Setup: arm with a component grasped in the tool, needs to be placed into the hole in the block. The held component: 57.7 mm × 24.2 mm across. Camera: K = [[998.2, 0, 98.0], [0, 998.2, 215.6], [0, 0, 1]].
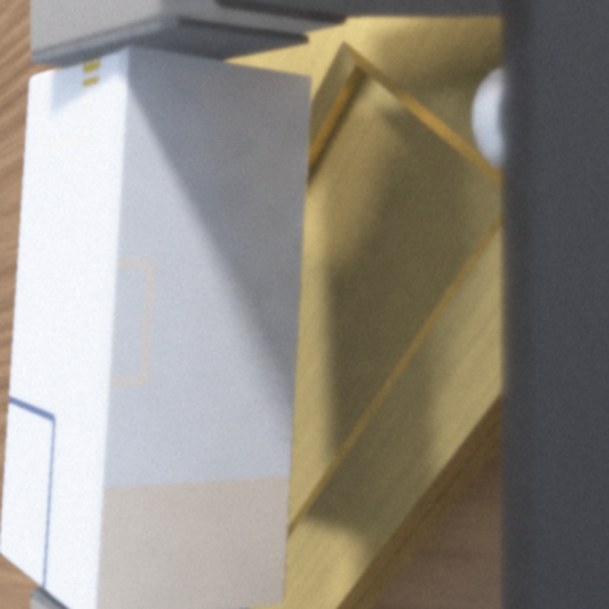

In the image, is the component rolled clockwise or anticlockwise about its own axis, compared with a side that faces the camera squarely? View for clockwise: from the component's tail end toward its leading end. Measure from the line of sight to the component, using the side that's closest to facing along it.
Clockwise

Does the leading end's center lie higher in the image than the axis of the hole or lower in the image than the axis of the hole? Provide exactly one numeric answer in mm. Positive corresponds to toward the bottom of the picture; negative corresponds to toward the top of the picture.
-0.3

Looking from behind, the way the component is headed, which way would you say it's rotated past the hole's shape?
Counterclockwise.

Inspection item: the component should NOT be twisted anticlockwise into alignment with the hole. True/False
True

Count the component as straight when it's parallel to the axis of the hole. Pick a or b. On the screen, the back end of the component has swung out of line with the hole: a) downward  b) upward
b

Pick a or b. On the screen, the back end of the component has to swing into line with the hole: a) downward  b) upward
a

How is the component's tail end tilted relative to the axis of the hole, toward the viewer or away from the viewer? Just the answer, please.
Away

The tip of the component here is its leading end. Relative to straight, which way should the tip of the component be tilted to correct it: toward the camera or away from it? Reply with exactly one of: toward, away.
away

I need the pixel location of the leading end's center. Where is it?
[238, 326]

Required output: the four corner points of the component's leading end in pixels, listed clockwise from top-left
[200, 104], [312, 83], [284, 594], [175, 535]

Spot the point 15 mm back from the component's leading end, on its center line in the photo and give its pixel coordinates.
[129, 324]

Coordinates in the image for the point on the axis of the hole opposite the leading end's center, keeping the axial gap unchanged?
[239, 329]

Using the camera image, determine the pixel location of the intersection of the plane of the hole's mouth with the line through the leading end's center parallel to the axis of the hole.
[296, 323]

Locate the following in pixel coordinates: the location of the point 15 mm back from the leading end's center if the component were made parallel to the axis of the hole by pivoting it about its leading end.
[135, 332]
